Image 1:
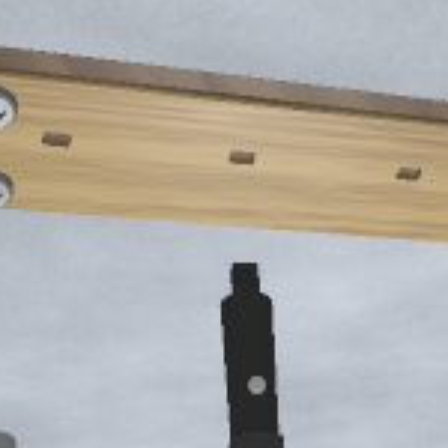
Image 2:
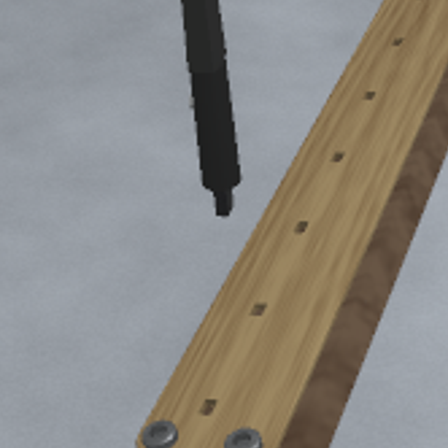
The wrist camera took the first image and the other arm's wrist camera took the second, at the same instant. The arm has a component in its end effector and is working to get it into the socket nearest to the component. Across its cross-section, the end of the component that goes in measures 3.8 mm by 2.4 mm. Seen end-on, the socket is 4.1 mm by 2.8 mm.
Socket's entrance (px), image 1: (242, 157)
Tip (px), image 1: (244, 266)
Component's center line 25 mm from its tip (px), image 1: (254, 431)
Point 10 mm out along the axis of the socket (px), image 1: (247, 202)
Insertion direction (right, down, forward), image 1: [-0.14, -0.72, 0.68]
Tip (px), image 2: (225, 210)
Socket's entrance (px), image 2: (258, 309)
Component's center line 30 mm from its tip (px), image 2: (204, 39)
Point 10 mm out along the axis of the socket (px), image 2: (247, 268)
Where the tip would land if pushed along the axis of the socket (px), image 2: (252, 314)
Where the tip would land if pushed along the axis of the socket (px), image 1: (232, 154)
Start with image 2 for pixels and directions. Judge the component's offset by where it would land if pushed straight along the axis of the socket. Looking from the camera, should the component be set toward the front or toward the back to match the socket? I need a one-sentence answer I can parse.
It should be set toward the back.
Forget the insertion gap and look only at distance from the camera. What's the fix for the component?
Move it away from the camera.
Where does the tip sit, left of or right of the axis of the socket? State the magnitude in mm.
Left, 1.3 mm
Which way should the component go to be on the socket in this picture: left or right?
right
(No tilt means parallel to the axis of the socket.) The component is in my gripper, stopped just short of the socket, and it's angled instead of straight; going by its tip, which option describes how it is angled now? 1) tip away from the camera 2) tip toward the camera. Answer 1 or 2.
1
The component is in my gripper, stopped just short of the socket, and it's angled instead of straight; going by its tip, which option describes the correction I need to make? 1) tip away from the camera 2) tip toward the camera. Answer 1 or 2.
2
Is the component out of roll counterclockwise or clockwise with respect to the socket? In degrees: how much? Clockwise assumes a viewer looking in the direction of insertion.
Hard to tell from this view: probably between 17° clockwise and 18° counterclockwise. A closer look or another angle would help.
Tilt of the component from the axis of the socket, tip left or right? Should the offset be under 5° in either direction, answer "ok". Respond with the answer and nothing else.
Left
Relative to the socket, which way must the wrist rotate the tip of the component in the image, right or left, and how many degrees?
Right, 7 degrees
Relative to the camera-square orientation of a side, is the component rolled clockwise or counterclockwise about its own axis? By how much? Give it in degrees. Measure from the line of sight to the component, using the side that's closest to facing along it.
Hard to tell from this view: probably between 62° clockwise and 5° clockwise. A closer look or another angle would help.
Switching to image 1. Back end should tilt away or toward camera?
toward
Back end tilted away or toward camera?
away
